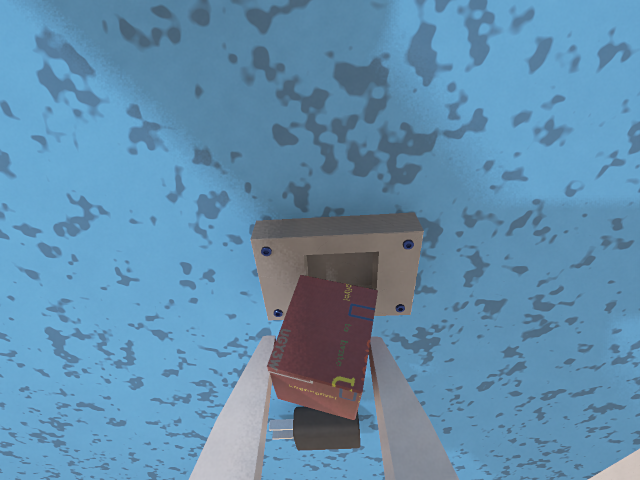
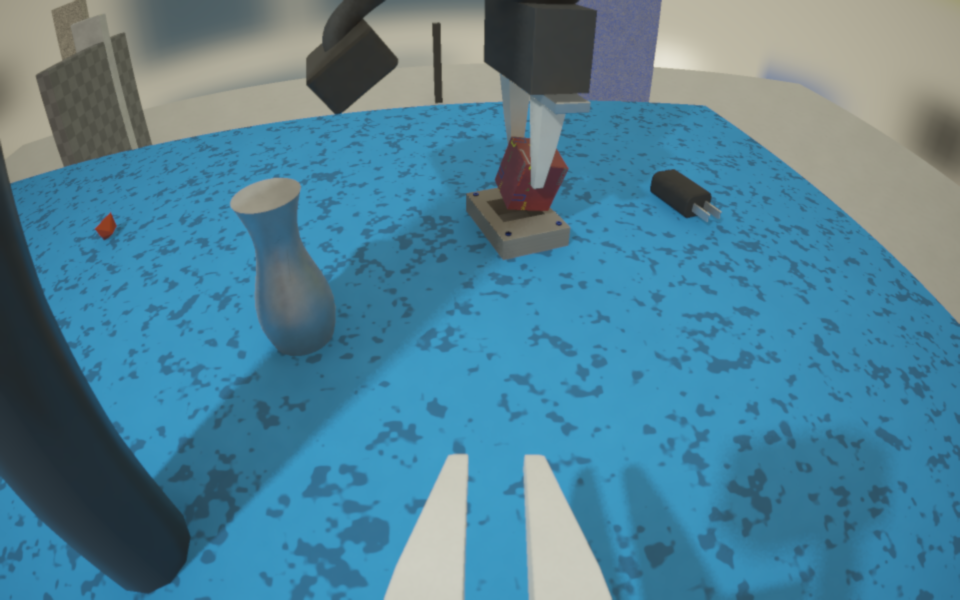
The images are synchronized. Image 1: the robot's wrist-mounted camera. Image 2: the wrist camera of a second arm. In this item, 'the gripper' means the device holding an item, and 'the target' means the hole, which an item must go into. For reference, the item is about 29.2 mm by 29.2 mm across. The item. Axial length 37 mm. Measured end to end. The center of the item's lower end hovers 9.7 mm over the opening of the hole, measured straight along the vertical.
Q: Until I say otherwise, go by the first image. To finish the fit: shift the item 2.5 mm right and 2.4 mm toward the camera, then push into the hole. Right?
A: Not yet. Tilt the item's tail end 16 deg right and 11 deg toward the camera, pivoting on its leading end. Roll it 4 deg counterclockwise, as seen from its tail end. Then make that move, and push it straight in.
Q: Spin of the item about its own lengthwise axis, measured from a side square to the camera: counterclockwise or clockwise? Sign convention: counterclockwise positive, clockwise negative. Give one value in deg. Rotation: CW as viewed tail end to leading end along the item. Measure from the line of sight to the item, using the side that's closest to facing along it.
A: +6
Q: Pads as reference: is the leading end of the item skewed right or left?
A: Right
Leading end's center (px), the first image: (337, 302)
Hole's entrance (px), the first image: (341, 281)
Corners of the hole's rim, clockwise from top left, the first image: (303, 255), (379, 251), (375, 304), (309, 307)
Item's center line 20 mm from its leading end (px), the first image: (325, 349)
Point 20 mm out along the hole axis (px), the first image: (345, 317)
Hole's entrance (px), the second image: (515, 207)
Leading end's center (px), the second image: (520, 195)
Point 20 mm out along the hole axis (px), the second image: (516, 180)
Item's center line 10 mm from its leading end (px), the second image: (525, 184)
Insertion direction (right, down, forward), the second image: [-0.01, 0.76, 0.64]
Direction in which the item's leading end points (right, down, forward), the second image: [-0.28, 0.61, 0.74]
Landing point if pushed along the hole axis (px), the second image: (520, 208)
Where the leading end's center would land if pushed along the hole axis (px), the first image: (336, 286)
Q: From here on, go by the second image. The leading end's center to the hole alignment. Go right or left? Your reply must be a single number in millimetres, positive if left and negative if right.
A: +3.4
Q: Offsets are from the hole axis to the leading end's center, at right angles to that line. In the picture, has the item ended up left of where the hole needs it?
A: No
